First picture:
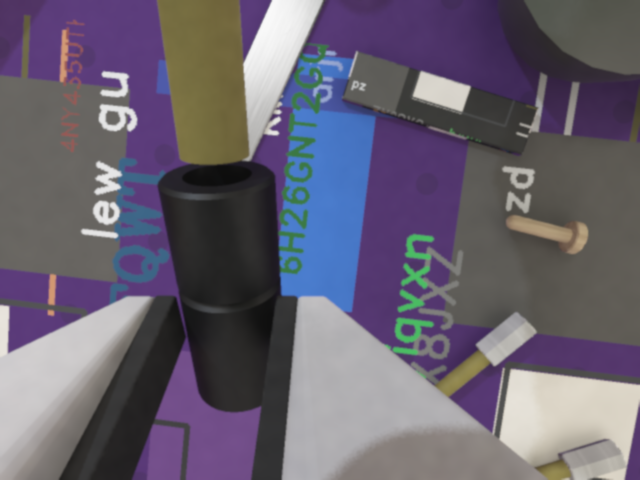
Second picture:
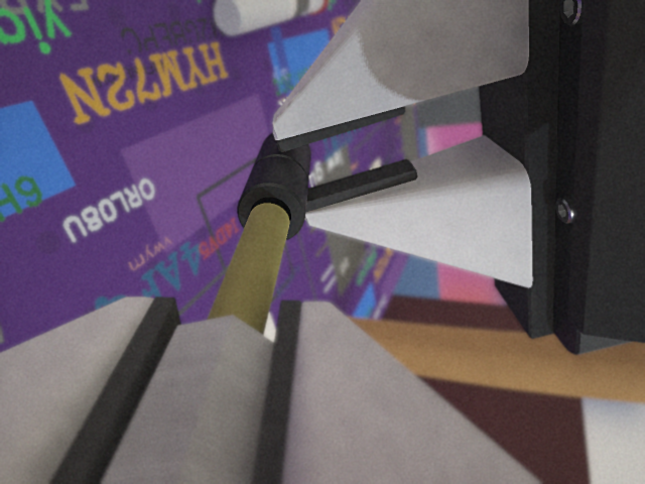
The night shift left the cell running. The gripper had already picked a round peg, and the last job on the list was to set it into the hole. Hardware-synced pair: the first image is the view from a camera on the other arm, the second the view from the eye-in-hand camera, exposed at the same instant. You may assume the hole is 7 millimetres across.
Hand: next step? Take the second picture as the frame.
It's lined up and straight, so guide it straight in.
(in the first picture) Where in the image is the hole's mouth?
[217, 174]
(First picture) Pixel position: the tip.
[215, 155]
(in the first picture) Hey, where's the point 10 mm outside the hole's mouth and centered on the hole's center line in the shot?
[204, 69]
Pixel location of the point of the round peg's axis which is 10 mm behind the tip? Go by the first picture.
[203, 44]
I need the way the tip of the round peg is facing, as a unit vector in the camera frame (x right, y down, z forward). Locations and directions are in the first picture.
[-0.01, 0.90, 0.43]
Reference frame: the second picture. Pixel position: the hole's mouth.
[270, 215]
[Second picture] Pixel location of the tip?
[269, 221]
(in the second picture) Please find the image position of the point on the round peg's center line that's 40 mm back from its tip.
[193, 461]
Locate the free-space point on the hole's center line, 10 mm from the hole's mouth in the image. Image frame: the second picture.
[262, 248]
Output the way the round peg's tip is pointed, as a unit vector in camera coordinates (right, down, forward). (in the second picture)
[0.05, -0.55, 0.84]
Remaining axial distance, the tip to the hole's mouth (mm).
2 mm
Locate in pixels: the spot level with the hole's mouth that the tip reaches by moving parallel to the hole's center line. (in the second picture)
[270, 215]
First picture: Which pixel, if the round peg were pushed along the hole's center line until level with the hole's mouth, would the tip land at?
[217, 174]
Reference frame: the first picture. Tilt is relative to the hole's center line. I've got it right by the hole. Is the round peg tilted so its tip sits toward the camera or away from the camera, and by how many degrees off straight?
Tip toward the camera, 1.7°
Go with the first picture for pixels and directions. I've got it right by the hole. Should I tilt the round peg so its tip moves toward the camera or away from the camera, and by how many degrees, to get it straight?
Tip away from the camera, 1.7°
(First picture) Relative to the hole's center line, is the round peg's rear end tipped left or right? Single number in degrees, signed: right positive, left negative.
+1.0
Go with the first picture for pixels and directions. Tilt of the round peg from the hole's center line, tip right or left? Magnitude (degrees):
Left, 1.0°
